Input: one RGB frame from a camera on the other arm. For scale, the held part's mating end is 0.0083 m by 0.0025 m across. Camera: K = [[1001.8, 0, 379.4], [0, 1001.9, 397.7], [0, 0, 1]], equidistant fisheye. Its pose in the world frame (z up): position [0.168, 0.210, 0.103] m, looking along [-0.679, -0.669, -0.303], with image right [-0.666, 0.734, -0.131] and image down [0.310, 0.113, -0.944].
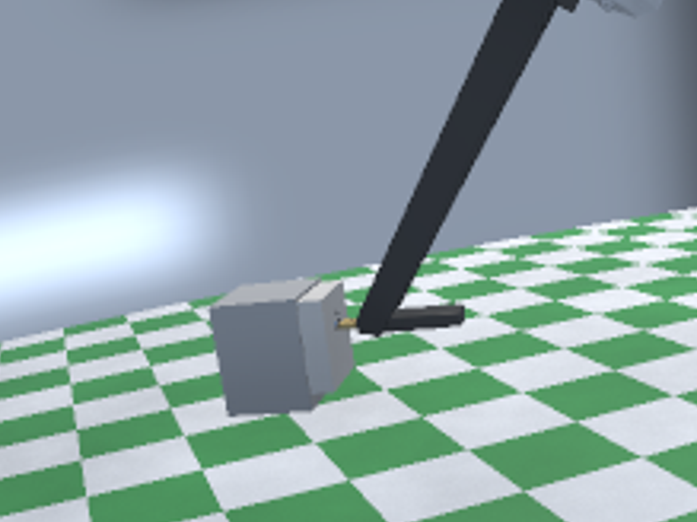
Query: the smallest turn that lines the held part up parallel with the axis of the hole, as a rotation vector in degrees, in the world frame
[0, 0, 0]
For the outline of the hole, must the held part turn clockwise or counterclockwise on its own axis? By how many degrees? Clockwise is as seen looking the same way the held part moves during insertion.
Unclear from this view: probably between 32° clockwise and 29° counterclockwise. I'd look again from closer, or from another side.
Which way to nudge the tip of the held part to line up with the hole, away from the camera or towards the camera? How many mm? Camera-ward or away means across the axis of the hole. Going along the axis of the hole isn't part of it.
Hard to tell from this view: somewhere between 4.0 mm towards and 14.0 mm away. A closer look or another angle would help.
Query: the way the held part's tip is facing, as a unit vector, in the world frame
[0.51, -0.86, 0.00]
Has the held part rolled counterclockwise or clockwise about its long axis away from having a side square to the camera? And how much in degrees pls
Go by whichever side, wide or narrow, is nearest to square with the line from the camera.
Unclear from this view: probably between 3° counterclockwise and 65° counterclockwise. I'd look again from closer, or from another side.
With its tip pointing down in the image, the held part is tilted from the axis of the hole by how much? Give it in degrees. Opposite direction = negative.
0
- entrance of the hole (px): (338, 324)
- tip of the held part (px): (341, 324)
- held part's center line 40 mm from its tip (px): (456, 315)
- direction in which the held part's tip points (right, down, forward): [-0.97, 0.06, 0.23]
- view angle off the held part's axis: 75°
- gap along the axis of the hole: 1.1 mm
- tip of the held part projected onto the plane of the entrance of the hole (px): (338, 324)
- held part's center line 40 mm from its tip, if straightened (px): (456, 315)
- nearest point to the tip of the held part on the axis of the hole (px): (341, 324)
